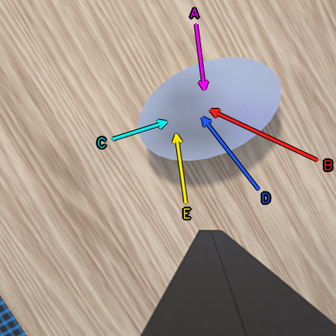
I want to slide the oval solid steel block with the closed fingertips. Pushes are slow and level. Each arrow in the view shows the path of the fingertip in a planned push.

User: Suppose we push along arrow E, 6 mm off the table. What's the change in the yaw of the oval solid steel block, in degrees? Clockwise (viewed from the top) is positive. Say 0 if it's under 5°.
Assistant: 14
